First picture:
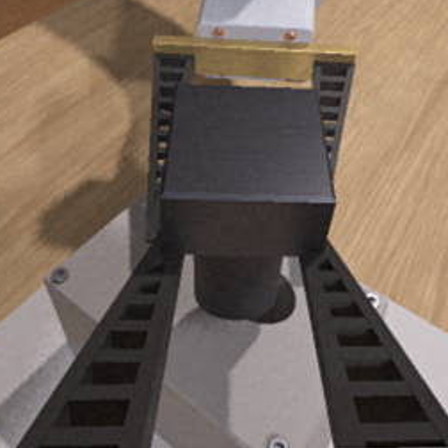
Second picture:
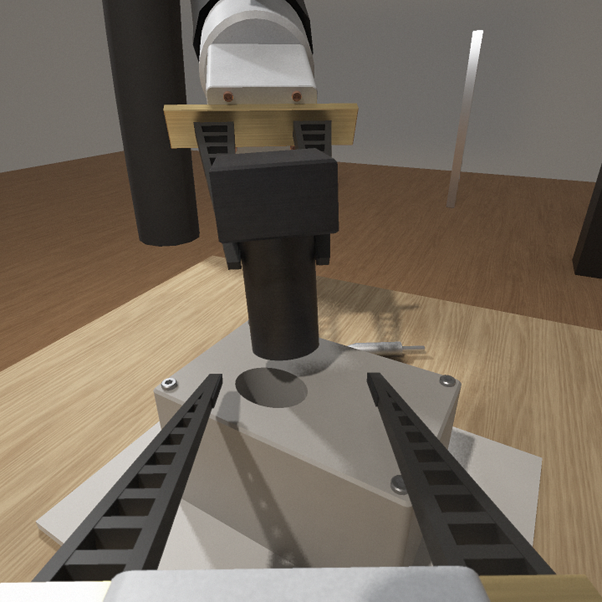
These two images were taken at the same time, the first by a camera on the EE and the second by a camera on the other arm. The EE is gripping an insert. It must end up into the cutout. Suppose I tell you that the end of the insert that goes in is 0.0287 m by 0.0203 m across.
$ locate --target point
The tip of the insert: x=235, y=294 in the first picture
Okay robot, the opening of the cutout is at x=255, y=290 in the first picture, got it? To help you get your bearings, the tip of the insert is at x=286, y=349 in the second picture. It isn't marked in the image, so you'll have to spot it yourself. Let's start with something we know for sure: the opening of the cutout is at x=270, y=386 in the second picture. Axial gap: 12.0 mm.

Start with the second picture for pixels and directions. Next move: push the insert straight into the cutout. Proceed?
Not yet. Swing the insert's tail end 3.0° to the right and 2.9° nearer to the camera, pivoting on its tip. Twist it 37.3° clockwise, as seen from its tail end. Move the insert 6.9 mm to the left and 9.7 mm nearer to the camera. Then guide it straight in.
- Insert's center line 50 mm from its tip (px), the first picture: x=242, y=205
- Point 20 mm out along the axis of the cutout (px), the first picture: x=256, y=258
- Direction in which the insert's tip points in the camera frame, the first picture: [-0.06, 0.74, 0.68]
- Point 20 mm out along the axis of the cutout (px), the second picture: x=269, y=346
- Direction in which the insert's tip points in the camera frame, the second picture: [0.06, 0.91, 0.42]
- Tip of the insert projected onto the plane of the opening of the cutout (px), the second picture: x=286, y=371
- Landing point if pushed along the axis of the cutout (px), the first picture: x=235, y=313
